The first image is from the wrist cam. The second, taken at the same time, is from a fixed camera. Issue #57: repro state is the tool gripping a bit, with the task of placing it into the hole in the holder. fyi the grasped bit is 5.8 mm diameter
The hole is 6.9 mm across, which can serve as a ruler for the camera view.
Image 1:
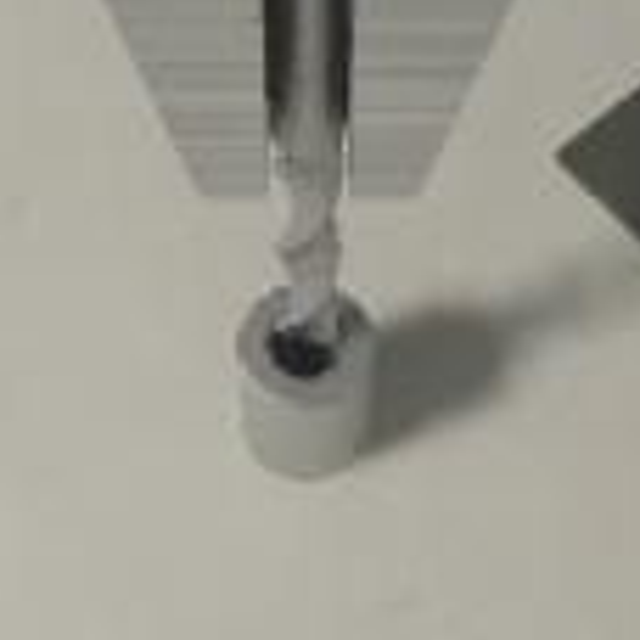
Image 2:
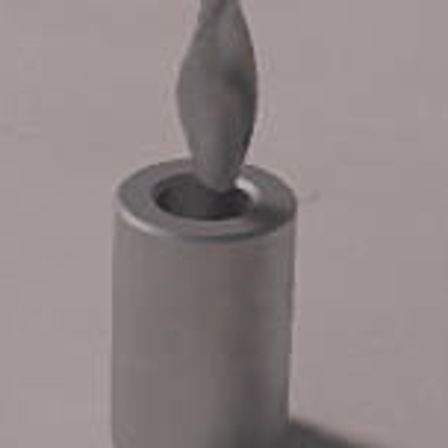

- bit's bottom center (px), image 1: (306, 328)
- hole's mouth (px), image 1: (306, 342)
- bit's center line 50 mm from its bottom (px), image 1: (308, 25)
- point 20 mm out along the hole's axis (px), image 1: (307, 241)
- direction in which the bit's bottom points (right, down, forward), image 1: [0.00, 0.32, 0.95]
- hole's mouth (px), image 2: (205, 195)
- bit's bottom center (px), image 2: (214, 173)
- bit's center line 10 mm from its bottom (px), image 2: (218, 40)
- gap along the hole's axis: 1.6 mm
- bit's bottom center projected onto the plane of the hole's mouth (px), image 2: (213, 194)
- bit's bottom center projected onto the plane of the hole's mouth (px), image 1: (306, 335)
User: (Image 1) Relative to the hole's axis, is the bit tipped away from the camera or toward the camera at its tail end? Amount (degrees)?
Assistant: 0°
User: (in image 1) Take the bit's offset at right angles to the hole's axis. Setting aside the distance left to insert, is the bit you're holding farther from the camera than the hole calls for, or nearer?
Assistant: Farther
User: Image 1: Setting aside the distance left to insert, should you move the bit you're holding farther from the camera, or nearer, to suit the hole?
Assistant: Nearer
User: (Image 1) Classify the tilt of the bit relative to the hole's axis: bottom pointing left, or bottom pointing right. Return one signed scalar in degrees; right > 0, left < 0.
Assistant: 0
